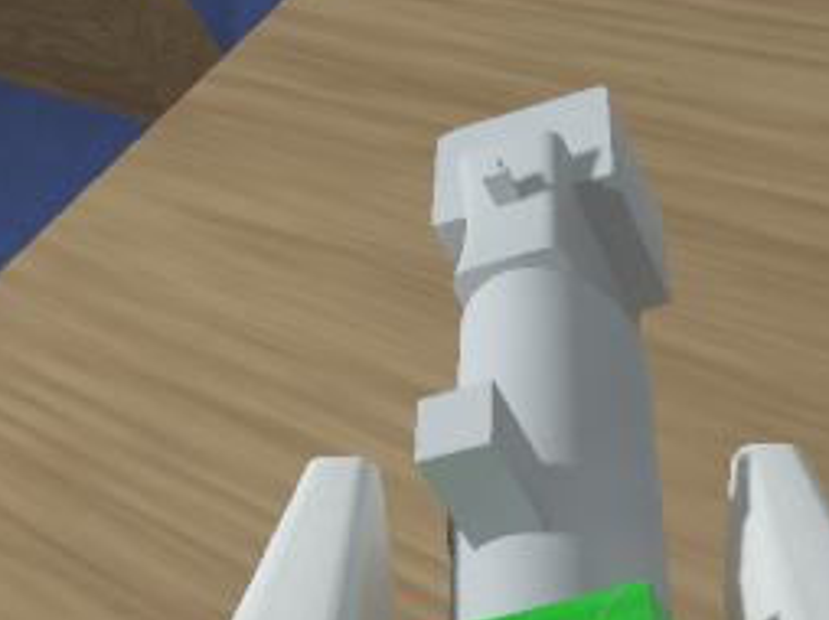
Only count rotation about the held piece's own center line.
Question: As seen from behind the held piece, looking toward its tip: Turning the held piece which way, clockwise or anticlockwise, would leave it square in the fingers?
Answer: Clockwise

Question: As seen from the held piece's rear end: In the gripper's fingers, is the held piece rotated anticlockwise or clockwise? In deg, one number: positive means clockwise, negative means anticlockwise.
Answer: -19

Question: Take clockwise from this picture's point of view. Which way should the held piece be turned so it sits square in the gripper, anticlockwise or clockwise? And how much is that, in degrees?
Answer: Clockwise, 19°
